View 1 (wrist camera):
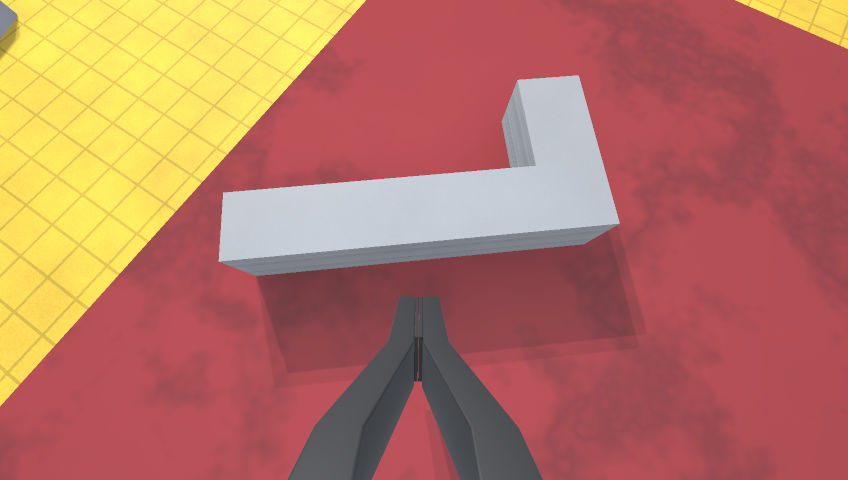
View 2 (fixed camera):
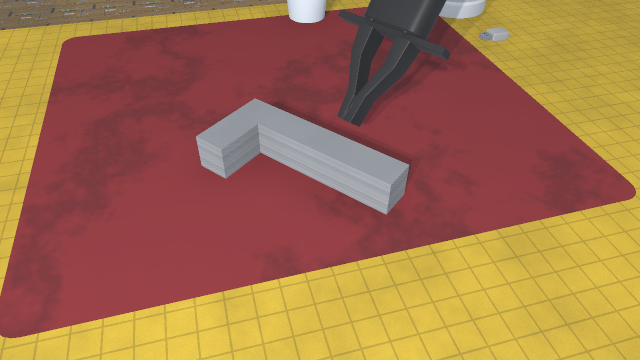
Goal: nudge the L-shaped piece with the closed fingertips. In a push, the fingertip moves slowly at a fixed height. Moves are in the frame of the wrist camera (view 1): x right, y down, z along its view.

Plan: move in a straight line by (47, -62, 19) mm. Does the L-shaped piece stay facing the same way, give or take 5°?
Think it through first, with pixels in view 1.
The push goes from (418, 317) to (526, 165).
In view 1, it goes mostly up.
The center of mass is at (449, 201). Projected to the push's height, it's at (451, 193).
The push's line passes right of the center of mass.
Pushing up, right of the center of mass, turns it counterclockwise.
Answer: No

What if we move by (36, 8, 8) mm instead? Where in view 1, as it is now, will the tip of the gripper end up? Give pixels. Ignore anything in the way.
(507, 333)

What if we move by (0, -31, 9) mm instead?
(419, 235)
